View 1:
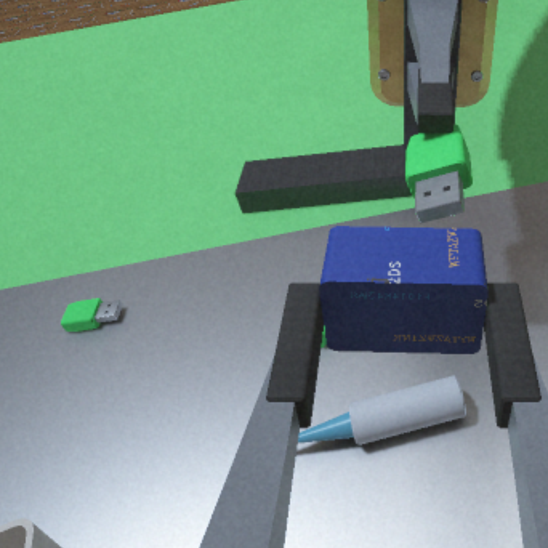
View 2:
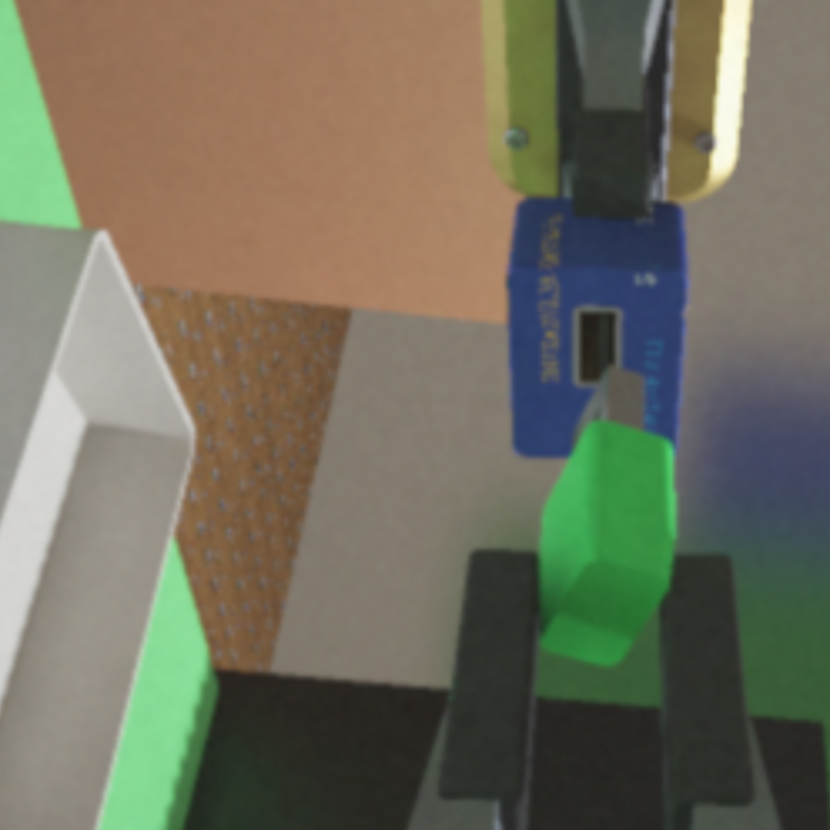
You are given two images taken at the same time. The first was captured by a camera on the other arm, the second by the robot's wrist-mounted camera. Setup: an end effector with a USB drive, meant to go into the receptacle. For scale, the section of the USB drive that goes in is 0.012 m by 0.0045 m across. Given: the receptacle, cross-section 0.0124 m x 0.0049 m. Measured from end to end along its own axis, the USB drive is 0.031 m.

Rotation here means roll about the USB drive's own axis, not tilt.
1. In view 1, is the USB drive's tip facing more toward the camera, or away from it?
Toward
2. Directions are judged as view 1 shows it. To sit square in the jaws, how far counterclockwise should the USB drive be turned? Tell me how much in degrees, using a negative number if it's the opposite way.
-21
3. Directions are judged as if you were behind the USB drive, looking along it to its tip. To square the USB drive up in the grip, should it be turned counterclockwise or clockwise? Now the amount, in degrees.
21° counterclockwise
